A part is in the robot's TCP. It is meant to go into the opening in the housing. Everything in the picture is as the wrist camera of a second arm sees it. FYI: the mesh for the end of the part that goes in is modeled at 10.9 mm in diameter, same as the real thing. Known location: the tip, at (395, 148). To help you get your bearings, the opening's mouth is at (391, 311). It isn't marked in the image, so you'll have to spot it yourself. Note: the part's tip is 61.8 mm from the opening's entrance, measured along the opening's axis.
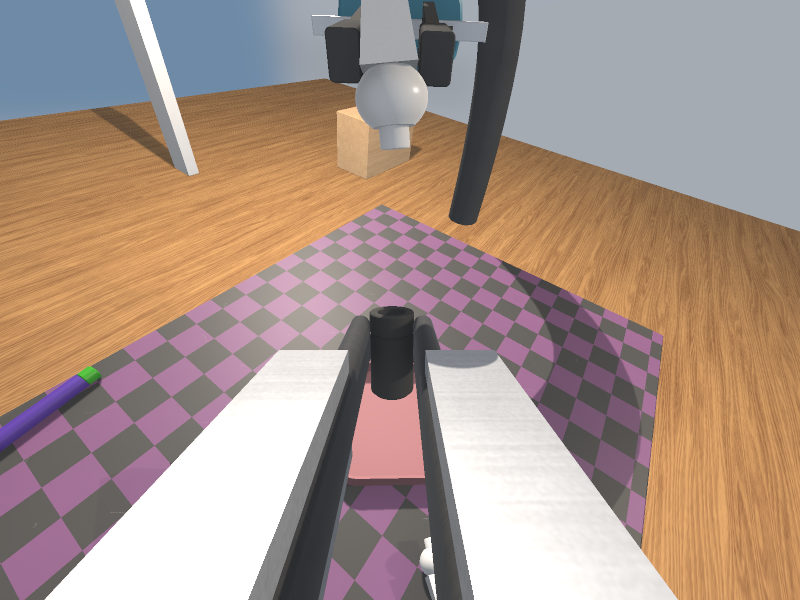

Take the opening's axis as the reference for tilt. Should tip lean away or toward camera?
toward
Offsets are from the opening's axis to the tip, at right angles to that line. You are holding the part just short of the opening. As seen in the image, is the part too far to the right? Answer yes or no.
Yes
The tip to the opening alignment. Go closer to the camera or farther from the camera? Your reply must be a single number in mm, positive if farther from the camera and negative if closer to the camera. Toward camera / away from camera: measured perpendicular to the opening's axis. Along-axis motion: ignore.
-1
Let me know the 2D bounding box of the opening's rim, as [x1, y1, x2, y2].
[377, 307, 405, 315]
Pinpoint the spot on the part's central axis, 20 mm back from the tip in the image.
(390, 84)
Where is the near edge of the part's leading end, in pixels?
(395, 147)
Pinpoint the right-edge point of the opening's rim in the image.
(405, 311)
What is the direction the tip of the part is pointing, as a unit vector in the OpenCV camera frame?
[0.08, 0.92, 0.38]
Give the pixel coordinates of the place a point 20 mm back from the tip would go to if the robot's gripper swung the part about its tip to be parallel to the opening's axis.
(395, 87)
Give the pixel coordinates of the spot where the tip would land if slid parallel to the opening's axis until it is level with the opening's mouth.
(395, 310)
